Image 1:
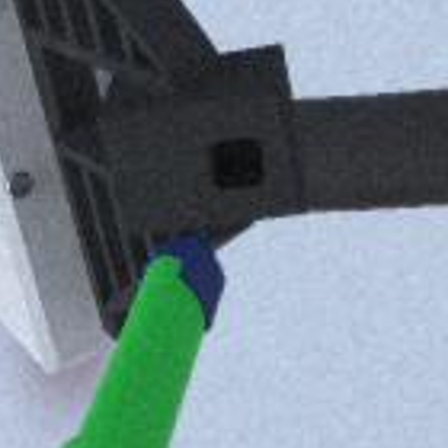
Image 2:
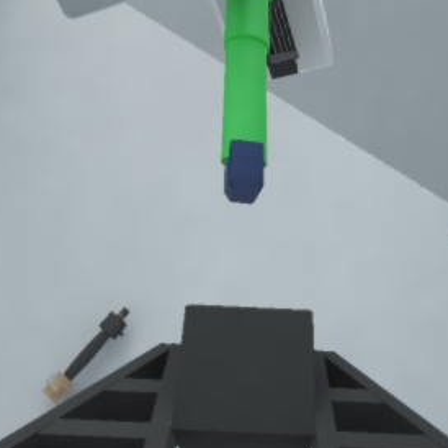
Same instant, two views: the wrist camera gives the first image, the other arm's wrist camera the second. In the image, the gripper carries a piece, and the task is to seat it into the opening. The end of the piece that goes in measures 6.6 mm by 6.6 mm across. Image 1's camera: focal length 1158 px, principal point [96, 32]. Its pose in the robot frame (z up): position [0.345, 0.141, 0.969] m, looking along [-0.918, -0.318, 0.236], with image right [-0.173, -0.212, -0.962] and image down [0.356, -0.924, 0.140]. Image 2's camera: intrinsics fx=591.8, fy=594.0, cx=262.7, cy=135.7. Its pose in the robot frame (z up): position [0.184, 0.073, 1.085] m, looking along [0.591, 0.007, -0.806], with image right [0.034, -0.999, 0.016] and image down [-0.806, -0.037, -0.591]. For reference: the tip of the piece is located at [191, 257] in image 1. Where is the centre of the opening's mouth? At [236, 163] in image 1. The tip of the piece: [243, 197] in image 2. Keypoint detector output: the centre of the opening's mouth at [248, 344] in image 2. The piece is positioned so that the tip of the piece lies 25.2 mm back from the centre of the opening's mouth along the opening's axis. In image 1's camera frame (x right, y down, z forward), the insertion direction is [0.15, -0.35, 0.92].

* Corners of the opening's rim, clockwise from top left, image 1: [204, 143], [258, 135], [268, 183], [215, 191]
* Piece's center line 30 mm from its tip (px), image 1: [124, 442]
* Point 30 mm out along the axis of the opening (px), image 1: [223, 297]
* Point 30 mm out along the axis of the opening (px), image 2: [256, 185]
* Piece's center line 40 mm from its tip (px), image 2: [246, 30]
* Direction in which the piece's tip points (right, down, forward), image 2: [0.00, 0.85, -0.52]
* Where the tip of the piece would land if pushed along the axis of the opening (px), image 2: [234, 336]
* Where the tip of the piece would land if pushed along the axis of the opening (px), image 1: [207, 151]
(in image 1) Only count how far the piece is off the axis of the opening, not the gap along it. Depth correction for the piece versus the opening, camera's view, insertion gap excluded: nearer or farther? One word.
farther
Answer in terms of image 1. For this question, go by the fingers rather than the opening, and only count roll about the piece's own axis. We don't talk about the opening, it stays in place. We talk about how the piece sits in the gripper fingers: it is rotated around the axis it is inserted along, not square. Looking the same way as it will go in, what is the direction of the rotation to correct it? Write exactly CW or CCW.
CW
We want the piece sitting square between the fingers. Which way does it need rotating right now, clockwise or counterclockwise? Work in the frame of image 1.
It needs rotating clockwise, by 30°.
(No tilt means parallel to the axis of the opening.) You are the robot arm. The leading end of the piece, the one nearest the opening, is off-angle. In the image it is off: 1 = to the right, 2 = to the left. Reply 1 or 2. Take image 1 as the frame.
1
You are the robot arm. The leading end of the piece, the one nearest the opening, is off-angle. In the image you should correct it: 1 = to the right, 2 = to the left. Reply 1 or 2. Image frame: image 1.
2
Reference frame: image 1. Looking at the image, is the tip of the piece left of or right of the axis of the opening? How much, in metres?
Left, 0.0038 m
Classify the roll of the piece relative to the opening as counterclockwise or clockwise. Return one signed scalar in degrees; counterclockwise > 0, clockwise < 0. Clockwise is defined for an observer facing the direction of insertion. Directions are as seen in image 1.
13
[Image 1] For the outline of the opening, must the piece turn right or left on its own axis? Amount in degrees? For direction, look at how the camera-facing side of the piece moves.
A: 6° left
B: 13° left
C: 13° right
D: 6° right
C
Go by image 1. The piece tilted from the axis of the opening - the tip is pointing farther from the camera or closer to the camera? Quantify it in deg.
0°
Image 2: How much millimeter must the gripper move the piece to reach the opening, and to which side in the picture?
2.3 mm to the right
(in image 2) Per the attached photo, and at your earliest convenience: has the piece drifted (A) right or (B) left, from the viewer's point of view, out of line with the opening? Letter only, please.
B
